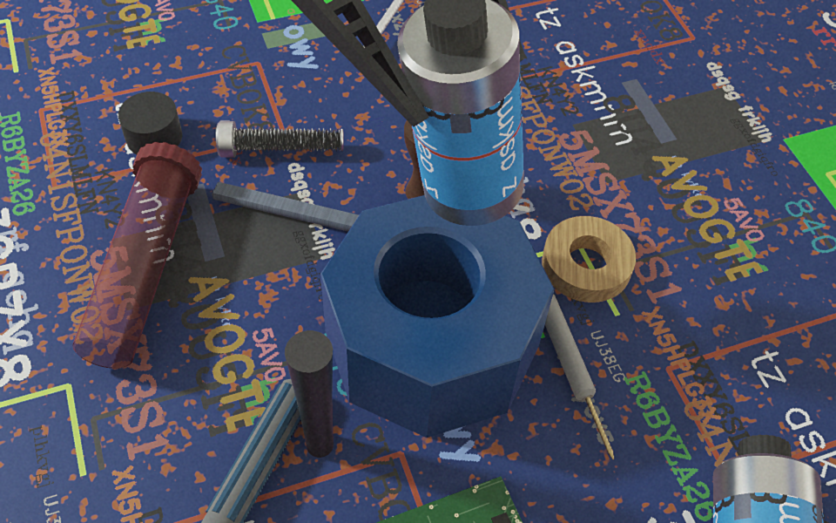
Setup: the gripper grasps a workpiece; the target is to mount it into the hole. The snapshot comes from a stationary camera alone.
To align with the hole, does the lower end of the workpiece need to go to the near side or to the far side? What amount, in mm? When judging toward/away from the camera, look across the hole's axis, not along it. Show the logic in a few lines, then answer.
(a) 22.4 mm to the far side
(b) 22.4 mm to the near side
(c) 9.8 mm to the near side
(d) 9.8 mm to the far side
Leading end at (473, 187), hole at (429, 271)
Gap along the axis ≈ 30.9 mm
Pushed straight in, it lands at (468, 232)
Its miss has a component of 42.7 px to the far side
Scale that way ≈ 1.91 px/mm
Offset = 42.7 / 1.91 = 22.4 mm
Final answer: b

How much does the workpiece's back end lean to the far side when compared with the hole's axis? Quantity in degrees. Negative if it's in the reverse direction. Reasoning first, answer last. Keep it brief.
Leading end at (473, 187)
50 mm back along its center line: (465, 104)
If it were straight, that would be at (485, 99)
The difference has a component of 5.7 px to the near side
At about 2.0 px/mm, that's 5.7 / 2.0 = 2.8 mm
Its back end leans asin(2.8 / 50) = 3° that way, so its leading end points to the far side
Final answer: -3

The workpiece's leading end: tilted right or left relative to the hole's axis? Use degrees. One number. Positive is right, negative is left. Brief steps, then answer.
Leading end at (473, 187)
50 mm back along its center line: (465, 104)
If it were straight, that would be at (485, 99)
The difference has a component of 19.6 px left
At about 2.76 px/mm, that's 19.6 / 2.76 = 7.1 mm
Its back end leans asin(7.1 / 50) = 8° that way, so its leading end points right
Final answer: 8
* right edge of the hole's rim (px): (480, 276)
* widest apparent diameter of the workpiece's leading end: 90 px
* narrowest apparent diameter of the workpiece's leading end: 72 px
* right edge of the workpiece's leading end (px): (519, 188)
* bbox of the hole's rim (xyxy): [378, 230, 480, 315]
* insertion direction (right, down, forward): [-0.03, 0.57, 0.82]
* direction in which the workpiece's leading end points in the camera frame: [0.11, 0.53, 0.84]
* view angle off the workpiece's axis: 37°
